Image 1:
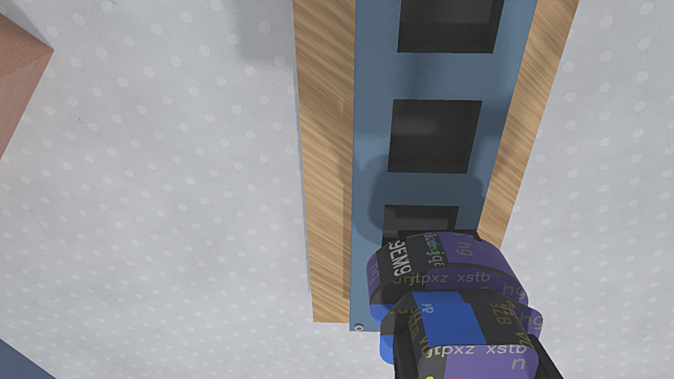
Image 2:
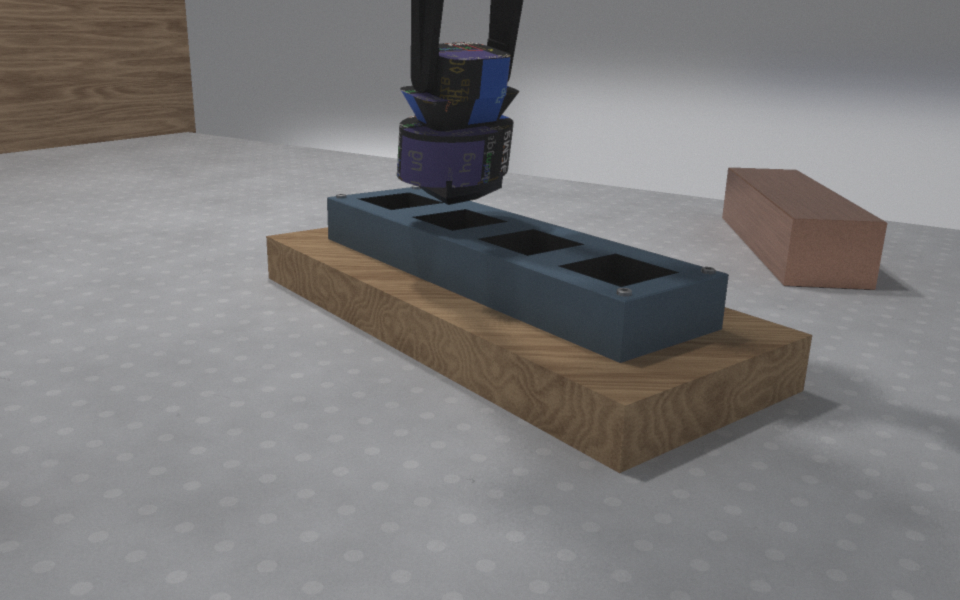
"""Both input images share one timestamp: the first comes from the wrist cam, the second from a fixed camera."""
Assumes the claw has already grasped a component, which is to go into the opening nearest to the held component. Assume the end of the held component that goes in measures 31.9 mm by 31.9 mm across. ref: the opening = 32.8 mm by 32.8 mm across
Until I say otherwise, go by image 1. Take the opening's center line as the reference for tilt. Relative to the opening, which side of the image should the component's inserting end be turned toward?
Right

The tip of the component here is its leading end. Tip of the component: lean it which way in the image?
Right

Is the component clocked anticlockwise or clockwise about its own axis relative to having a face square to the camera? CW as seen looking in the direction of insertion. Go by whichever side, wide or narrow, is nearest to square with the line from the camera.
Clockwise

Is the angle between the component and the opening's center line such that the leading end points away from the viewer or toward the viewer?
Away

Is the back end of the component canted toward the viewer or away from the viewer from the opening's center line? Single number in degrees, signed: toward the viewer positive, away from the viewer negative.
9

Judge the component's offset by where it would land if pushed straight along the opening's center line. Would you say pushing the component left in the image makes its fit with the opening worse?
No

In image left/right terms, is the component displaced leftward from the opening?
No

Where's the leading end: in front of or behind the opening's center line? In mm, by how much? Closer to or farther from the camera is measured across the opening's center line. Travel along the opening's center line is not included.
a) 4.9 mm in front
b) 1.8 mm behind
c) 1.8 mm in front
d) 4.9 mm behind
b
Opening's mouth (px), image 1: [417, 232]
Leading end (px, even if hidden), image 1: [429, 251]
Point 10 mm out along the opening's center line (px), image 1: [420, 248]
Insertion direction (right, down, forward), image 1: [0.04, -0.59, 0.81]
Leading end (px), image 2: [451, 196]
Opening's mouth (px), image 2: [459, 219]
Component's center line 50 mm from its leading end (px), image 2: [461, 88]
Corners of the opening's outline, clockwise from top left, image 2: [410, 216], [465, 209], [508, 221], [452, 230]
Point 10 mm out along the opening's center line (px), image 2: [459, 198]
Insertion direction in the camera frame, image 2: [-0.02, 0.95, 0.32]
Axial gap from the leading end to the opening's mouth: 11.2 mm
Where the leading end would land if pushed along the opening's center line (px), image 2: [451, 220]
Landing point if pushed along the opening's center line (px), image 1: [426, 234]
